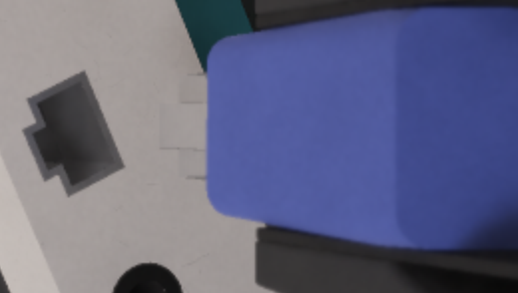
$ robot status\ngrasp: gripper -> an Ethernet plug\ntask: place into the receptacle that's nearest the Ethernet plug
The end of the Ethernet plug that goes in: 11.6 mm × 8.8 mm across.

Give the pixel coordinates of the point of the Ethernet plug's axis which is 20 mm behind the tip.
(289, 126)
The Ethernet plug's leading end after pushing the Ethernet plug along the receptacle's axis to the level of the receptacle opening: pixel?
(114, 123)
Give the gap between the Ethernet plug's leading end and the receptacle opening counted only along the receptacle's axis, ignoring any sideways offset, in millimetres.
21
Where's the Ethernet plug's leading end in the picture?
(205, 126)
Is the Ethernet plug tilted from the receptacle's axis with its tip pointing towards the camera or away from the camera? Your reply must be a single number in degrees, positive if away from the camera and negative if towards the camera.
11
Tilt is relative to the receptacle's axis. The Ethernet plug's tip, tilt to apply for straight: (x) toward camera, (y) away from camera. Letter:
x
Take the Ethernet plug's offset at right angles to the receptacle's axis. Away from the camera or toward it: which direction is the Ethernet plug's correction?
Toward the camera.
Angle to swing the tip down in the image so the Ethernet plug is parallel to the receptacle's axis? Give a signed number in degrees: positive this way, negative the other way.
0
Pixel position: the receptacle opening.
(76, 133)
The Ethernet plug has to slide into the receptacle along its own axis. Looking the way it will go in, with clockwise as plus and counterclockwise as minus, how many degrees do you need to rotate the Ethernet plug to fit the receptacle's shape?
-25°
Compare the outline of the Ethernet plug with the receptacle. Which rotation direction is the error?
Clockwise
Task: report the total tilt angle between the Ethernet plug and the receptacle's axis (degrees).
11
